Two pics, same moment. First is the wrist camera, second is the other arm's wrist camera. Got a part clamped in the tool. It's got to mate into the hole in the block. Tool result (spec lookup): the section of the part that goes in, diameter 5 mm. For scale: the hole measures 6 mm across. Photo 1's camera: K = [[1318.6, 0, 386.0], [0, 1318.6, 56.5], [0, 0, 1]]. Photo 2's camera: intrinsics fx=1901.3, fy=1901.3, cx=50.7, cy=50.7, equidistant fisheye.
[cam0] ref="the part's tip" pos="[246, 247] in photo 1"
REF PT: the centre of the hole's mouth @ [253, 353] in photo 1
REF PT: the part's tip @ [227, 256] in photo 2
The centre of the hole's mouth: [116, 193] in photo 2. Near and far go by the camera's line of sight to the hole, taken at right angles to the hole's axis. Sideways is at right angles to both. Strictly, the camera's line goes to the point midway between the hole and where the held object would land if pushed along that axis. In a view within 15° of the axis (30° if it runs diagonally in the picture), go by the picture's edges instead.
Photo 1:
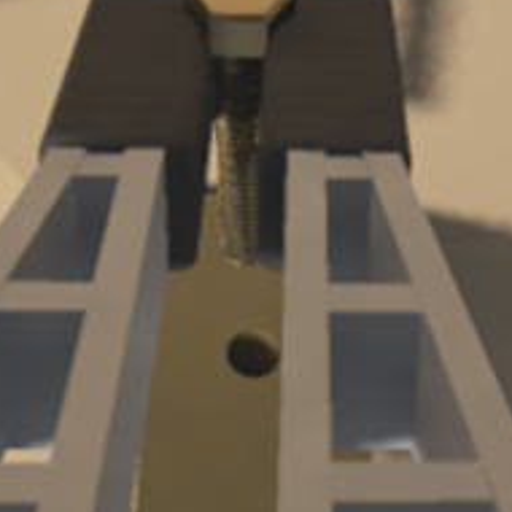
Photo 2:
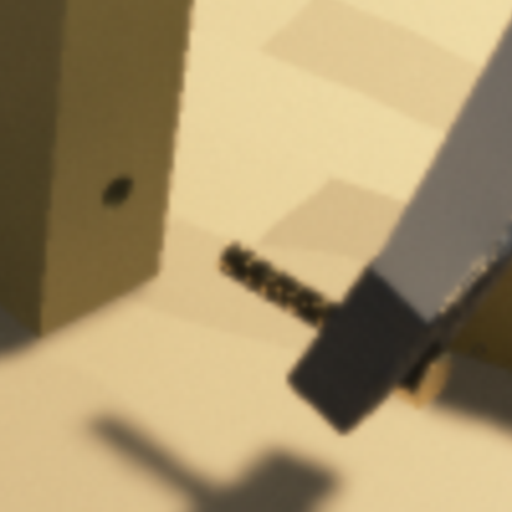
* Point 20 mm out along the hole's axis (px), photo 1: [276, 245]
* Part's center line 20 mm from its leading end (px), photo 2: [343, 326]
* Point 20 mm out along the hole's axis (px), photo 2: [213, 266]
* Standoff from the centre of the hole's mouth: 19.7 mm
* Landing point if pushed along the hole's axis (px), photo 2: [131, 184]
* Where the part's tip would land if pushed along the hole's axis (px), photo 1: [226, 354]

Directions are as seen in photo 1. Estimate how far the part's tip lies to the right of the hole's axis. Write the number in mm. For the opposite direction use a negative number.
-2.8

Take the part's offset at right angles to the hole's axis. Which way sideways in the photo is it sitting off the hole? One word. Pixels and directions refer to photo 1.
left

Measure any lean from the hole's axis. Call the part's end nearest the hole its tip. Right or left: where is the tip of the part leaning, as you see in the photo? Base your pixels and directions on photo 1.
right

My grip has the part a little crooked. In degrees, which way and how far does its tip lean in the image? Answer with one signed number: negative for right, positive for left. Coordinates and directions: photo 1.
-7.1°

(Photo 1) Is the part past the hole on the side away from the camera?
No

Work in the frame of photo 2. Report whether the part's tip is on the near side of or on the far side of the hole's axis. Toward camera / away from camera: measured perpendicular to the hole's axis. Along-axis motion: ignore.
Far side

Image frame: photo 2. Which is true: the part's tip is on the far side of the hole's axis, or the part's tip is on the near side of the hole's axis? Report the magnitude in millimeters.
1.8 mm to the far side
